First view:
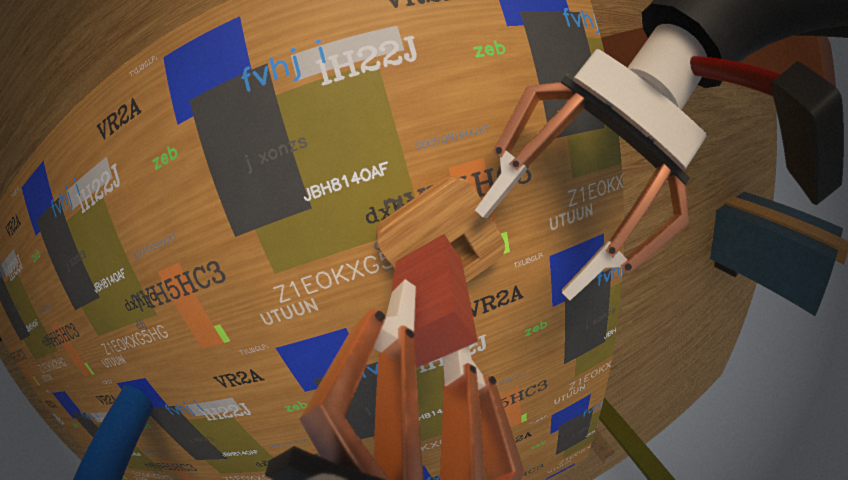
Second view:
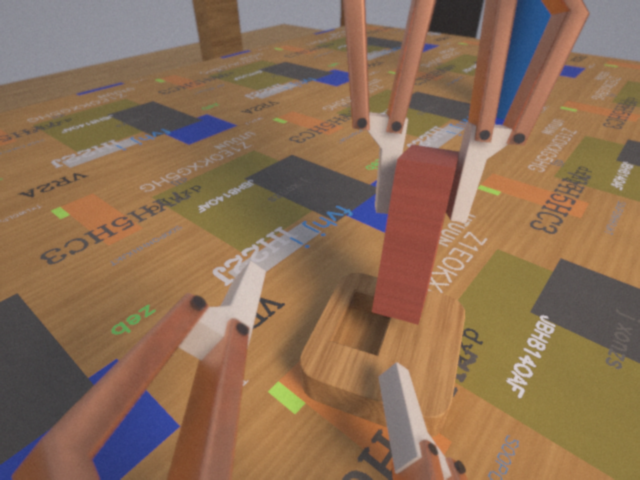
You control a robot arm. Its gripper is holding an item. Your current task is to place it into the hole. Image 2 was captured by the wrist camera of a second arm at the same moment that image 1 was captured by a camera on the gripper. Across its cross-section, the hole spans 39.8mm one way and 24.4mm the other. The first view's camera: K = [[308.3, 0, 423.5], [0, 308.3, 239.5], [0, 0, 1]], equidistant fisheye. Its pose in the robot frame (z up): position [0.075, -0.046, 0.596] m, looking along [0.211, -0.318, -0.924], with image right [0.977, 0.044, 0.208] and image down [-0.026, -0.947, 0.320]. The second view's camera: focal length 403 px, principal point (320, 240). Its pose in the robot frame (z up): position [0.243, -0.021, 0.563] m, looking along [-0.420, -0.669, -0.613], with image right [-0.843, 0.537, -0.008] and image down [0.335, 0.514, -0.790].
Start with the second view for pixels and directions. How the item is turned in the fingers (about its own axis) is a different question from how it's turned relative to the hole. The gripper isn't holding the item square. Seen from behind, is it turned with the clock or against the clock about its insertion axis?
It's turned with the clock.
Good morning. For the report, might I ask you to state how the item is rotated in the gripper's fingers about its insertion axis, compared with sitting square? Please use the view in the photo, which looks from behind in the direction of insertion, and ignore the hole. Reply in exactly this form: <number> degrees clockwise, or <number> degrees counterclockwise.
17 degrees clockwise
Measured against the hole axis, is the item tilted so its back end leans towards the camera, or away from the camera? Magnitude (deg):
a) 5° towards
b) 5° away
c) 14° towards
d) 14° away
d
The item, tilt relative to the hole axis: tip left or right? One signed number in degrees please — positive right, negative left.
-2
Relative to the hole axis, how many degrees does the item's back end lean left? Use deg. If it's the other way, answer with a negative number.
-2
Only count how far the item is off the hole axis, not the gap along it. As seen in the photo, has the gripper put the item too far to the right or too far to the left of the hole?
It has put it too far to the right.
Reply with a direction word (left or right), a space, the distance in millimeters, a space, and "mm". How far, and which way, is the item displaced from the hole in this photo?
right 18.4 mm
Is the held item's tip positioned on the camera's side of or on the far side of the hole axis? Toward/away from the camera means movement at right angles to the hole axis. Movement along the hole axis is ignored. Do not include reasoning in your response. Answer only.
far side
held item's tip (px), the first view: (428, 260)
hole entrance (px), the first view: (450, 262)
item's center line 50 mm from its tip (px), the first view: (430, 305)
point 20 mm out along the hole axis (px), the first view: (458, 272)
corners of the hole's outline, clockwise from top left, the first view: (419, 265), (463, 234), (478, 258), (436, 288)
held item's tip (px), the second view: (401, 299)
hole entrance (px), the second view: (365, 319)
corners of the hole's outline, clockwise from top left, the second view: (355, 290), (395, 301), (376, 354), (332, 340)
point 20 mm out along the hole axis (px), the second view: (367, 294)
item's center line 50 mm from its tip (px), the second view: (418, 214)
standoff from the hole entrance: 10.9 mm
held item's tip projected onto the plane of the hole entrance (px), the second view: (399, 312)
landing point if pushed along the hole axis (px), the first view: (425, 254)
